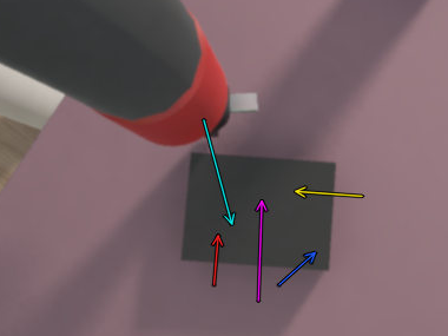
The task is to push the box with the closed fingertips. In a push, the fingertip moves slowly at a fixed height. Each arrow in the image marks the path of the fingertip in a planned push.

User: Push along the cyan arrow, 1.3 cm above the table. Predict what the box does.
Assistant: It slides, and turns counterclockwise by about 30° (seen from above).
